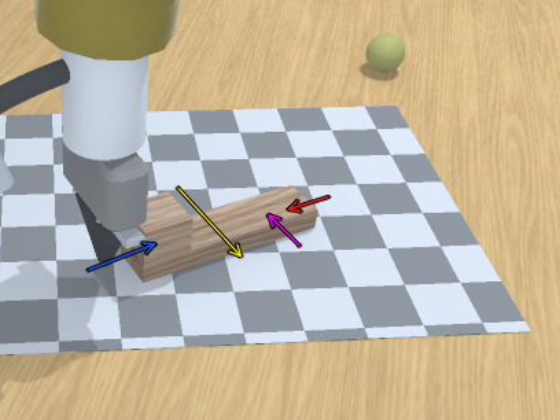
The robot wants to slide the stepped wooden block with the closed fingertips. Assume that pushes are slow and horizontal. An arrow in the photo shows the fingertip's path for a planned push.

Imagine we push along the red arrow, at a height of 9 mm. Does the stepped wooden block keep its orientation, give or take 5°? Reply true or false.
true

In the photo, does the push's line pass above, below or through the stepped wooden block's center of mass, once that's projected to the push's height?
Through it

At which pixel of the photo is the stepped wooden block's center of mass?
(202, 230)

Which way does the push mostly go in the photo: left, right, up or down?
left
